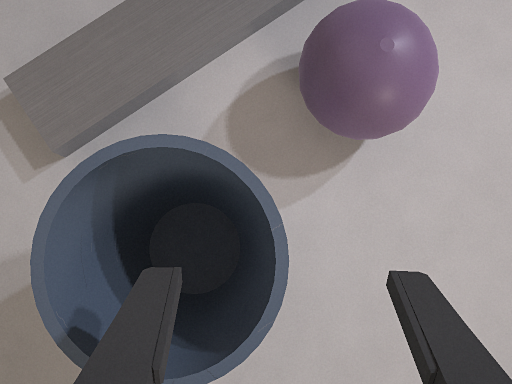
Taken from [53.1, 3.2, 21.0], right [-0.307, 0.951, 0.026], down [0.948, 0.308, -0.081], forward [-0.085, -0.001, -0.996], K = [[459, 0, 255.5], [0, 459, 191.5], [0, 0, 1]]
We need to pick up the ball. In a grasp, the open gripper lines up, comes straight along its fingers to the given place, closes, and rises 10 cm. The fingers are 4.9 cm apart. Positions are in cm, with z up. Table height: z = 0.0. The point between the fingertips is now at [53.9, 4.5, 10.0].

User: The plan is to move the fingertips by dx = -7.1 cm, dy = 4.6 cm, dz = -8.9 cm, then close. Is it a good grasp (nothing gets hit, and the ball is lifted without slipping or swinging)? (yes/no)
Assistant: no
